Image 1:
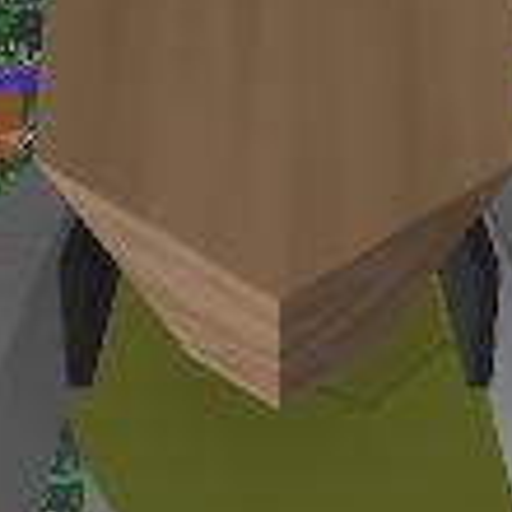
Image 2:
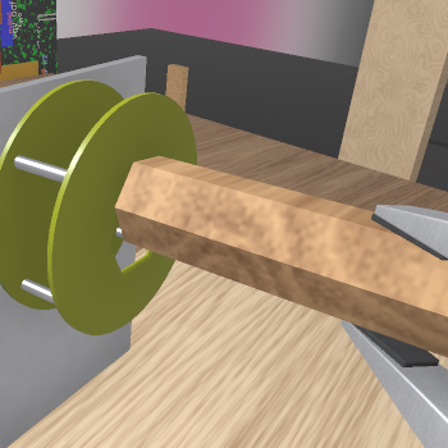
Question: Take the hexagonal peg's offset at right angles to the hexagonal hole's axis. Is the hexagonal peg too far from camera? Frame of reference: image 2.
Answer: No

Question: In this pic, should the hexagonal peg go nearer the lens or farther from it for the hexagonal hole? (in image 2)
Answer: Farther

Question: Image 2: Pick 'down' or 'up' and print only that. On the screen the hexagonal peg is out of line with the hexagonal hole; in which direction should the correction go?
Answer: down

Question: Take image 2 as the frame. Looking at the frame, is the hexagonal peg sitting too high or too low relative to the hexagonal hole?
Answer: Too high

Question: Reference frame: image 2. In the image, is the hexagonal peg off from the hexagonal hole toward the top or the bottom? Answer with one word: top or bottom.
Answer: top

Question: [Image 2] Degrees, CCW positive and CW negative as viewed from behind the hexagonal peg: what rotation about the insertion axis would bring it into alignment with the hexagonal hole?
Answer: 7°

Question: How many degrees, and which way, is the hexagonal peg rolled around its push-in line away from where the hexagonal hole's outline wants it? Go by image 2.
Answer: 7° clockwise.
